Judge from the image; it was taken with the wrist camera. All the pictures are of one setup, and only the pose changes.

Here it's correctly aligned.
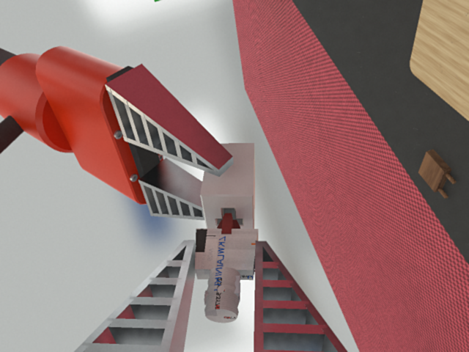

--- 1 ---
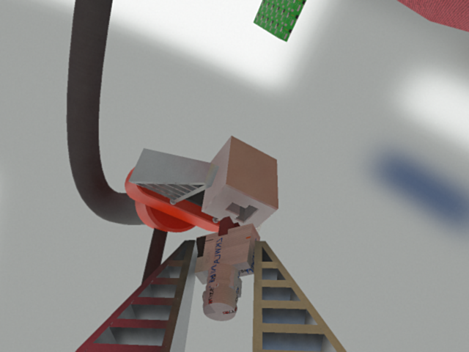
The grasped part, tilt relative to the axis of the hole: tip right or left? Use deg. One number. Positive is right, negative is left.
1
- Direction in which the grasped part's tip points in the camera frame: [0.08, -0.61, 0.79]

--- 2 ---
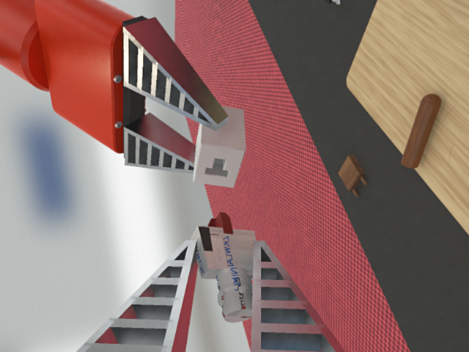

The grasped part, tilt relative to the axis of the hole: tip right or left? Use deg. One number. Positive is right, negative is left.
-10
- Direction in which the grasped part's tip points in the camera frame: [-0.18, -0.73, 0.66]

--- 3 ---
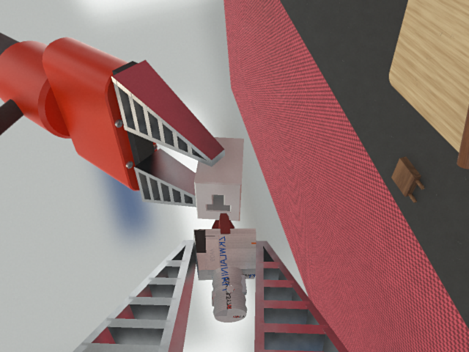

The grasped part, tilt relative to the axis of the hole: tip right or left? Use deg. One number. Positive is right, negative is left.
-8
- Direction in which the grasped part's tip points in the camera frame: [-0.08, -0.70, 0.71]

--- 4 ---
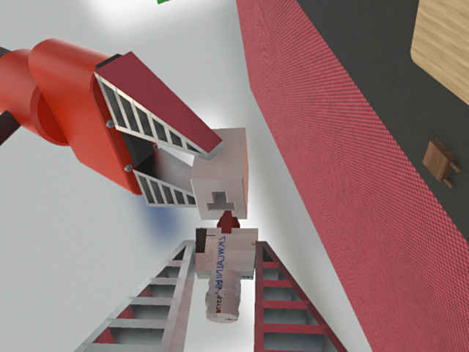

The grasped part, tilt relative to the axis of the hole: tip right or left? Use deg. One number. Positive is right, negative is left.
-1
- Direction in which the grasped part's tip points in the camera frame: [0.05, -0.77, 0.63]

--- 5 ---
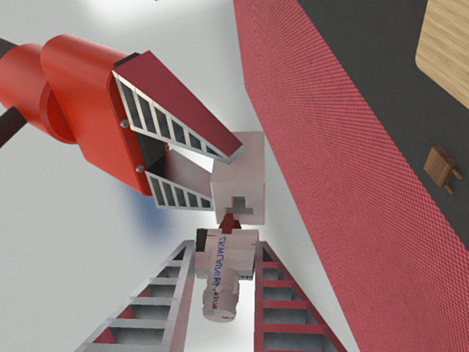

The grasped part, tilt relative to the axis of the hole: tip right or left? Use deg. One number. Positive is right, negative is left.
2
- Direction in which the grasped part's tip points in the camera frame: [0.09, -0.71, 0.70]

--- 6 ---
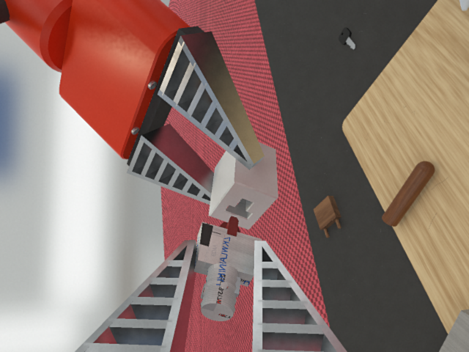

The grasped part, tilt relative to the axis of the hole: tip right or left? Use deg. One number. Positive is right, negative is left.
4
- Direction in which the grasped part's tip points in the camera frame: [0.12, -0.62, 0.78]

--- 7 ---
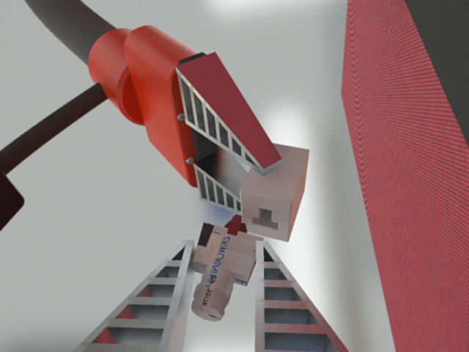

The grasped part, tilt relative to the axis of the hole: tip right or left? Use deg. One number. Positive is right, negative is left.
-4
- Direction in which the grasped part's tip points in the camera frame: [0.27, -0.66, 0.70]
